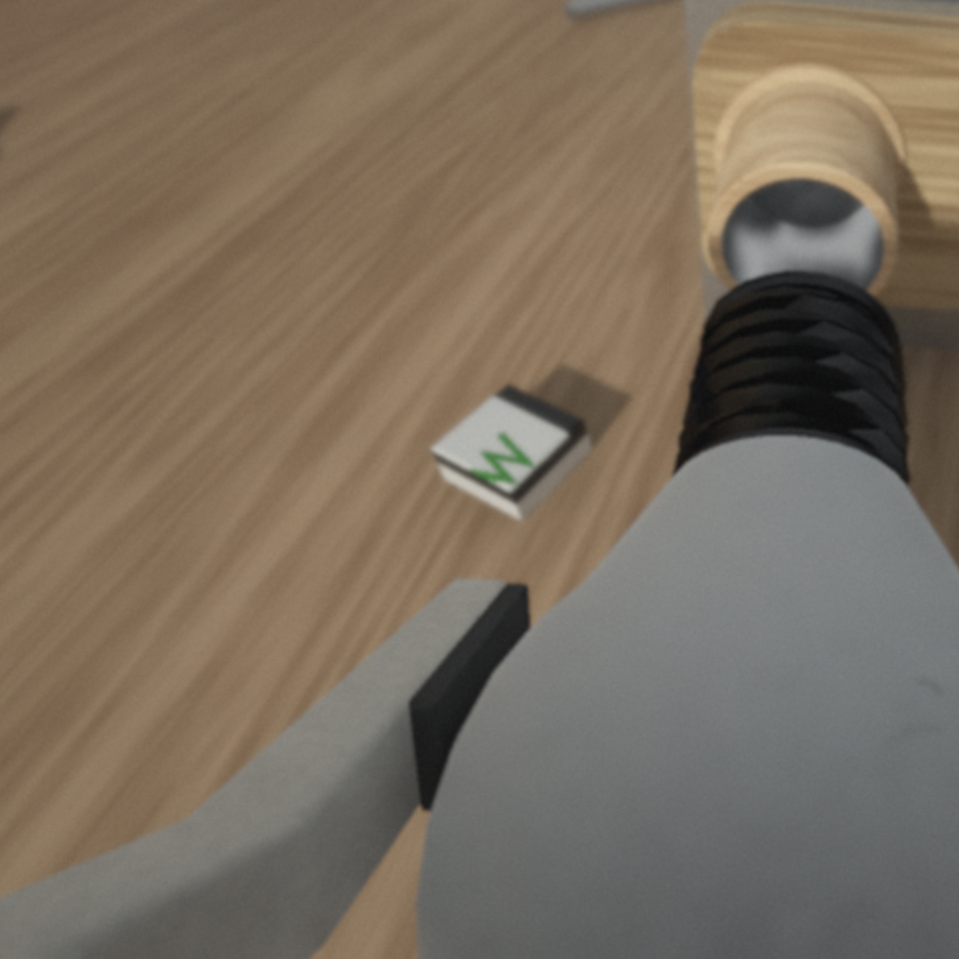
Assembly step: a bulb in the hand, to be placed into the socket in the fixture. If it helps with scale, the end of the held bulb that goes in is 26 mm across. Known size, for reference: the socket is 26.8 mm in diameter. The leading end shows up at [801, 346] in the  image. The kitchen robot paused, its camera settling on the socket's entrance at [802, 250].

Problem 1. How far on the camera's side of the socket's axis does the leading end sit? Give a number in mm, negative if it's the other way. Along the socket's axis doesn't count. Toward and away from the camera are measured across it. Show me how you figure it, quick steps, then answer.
Leading end at [801, 346], socket at [802, 250]
Gap along the axis ≈ 33.3 mm
Pushed straight in, it lands at [812, 199]
Its miss has a component of 51.9 px nearer to the camera
Scale that way ≈ 5.33 px/mm
Offset = 51.9 / 5.33 = 9.7 mm
Answer: 9.7
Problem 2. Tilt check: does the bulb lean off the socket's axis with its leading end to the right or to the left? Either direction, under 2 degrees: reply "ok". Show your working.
Leading end at [801, 346]
50 mm back along its center line: [774, 751]
If it were straight, that would be at [774, 751]
The difference has a component of 0.0 px to the left
At about 11.86 px/mm, that's 0.0 / 11.86 = 0.0 mm
Its tail end leans asin(0.0 / 50) = 0° that way
Answer: ok
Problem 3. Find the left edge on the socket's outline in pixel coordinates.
[721, 244]
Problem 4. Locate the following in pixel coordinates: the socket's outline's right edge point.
[883, 257]
